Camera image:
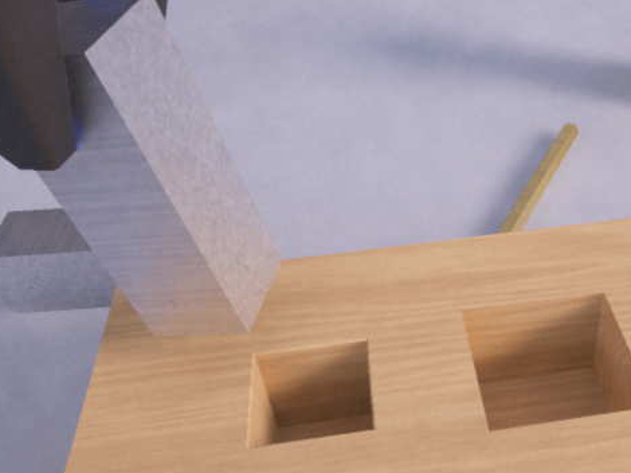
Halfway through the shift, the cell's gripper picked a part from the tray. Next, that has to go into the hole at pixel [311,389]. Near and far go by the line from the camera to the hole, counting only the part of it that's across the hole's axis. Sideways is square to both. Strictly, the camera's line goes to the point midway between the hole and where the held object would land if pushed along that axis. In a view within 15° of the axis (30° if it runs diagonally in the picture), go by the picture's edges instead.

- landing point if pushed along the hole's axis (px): [232, 333]
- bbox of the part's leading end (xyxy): [154, 260, 282, 336]
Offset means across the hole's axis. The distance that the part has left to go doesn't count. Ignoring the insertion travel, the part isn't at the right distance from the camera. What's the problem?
It's too far from the camera.
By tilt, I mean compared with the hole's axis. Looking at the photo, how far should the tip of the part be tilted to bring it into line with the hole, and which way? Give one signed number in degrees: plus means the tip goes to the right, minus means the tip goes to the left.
-9°
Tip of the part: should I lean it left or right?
Left.
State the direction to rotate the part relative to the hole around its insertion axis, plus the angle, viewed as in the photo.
counterclockwise, 18°
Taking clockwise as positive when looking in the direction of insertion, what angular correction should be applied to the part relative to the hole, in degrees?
-18°
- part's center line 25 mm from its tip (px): [155, 188]
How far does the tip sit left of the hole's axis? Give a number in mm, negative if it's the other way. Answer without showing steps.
10.5
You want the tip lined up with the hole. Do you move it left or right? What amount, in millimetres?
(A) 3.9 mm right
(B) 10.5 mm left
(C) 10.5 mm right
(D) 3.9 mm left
C
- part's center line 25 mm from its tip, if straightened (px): [182, 183]
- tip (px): [220, 296]
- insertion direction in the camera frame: [0.02, 0.74, 0.67]
